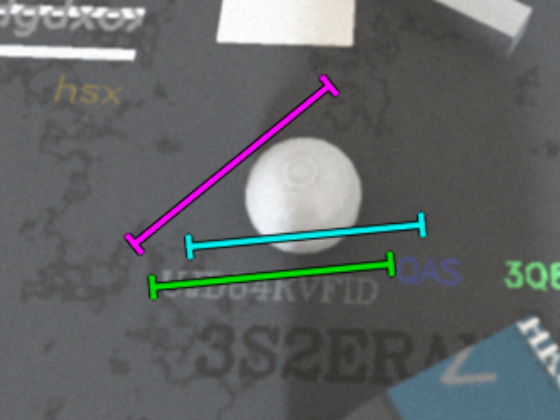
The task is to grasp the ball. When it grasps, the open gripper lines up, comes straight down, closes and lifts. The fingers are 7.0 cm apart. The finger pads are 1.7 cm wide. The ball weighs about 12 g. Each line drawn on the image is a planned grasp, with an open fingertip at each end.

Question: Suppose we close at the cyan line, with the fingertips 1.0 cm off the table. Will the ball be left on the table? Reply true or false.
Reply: false
